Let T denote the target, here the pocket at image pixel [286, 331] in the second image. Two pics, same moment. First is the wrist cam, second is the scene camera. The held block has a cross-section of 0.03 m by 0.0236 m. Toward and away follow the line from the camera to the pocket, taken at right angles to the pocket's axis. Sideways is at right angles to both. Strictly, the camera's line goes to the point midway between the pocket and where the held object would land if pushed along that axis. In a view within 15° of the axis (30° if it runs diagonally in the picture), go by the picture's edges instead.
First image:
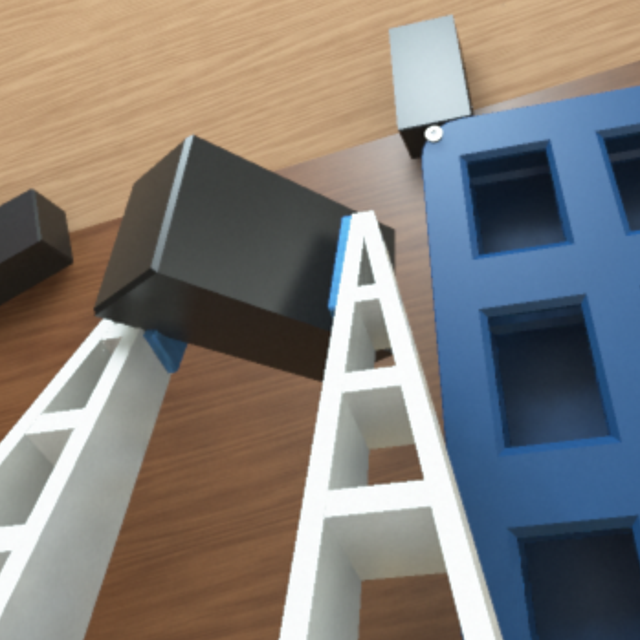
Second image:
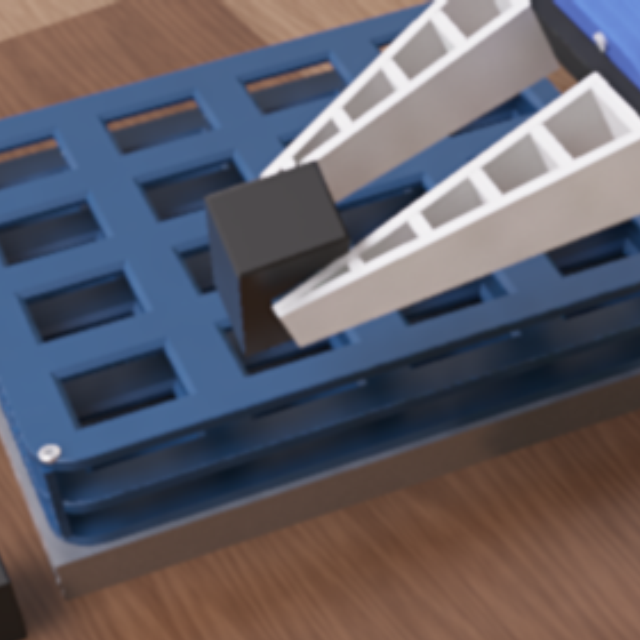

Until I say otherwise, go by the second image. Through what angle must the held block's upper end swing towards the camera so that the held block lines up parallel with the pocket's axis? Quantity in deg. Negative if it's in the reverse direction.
-33
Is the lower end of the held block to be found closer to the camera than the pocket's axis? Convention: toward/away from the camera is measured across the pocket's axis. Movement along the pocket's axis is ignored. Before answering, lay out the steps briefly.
The second image: tip at (280, 302), pocket at (286, 331)
The first image: tip at (364, 305), pocket at (544, 370)
Let g be the gap along the axis, d the offset away from the second image's camera, and s the offset to the right in the second image
s ≈ -0.4 mm
In the second image it looks 8.1 mm out along the axis: 0.8 g + 0.6 d = 8.1
In the first image it looks -36.9 mm across the axis (right is positive): 0.94 d - 0.34 s = -36.9
Solving: g = 39.7 mm, d = -39.4 mm
So: Yes
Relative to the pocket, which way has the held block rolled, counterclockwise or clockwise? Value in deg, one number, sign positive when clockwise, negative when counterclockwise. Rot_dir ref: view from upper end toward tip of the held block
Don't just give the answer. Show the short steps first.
Across its tip, its midline runs from (232, 319) to (327, 285)
Matched to the pocket, that would run from (232, 319) to (327, 285)
So it's rolled about 0°
So: 0
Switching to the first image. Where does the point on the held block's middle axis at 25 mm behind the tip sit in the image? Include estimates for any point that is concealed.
(279, 272)
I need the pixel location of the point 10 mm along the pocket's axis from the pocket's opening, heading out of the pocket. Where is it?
(541, 360)
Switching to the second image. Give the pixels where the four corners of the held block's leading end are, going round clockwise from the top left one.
(218, 285), (312, 251), (341, 319), (247, 354)
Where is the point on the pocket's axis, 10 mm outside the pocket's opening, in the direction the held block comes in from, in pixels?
(281, 305)
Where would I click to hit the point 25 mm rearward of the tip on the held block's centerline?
(279, 267)
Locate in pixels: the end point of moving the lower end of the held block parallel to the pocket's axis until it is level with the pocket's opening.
(298, 412)
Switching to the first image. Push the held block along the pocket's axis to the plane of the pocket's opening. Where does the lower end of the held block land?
(403, 352)
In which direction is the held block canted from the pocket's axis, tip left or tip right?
Right
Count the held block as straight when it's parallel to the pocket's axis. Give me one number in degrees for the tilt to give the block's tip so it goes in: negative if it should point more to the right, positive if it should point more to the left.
+27°
